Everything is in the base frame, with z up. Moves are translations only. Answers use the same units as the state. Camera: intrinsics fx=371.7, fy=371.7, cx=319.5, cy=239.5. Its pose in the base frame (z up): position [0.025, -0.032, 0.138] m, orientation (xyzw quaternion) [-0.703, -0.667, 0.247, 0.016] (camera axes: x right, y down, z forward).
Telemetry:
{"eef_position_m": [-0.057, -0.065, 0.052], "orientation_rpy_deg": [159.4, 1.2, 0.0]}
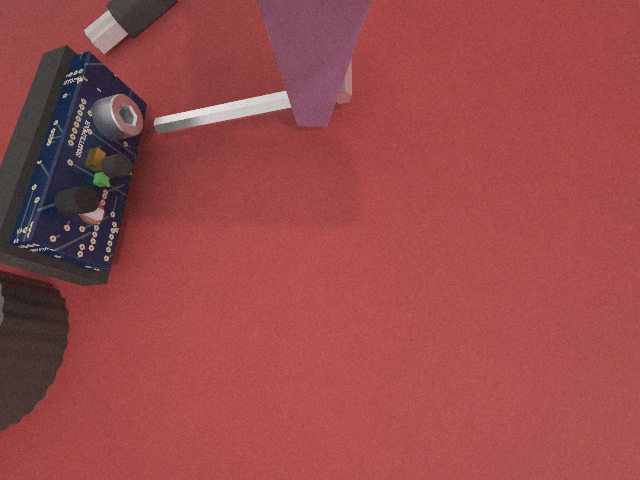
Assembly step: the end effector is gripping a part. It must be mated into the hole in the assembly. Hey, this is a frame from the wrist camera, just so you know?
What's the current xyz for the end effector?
[-0.057, -0.065, 0.052]
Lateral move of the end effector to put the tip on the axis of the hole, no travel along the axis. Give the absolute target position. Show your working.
Now at [-0.057, -0.065, 0.052]
Move by [0.000, 0.000, 0.008]
x: -0.057 + 0.000 = -0.057
y: -0.065 + 0.000 = -0.065
z: 0.052 + 0.008 = 0.060
Final answer: [-0.057, -0.065, 0.060]
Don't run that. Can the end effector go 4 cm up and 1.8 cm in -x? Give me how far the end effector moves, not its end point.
[-0.018, 0.000, 0.040]
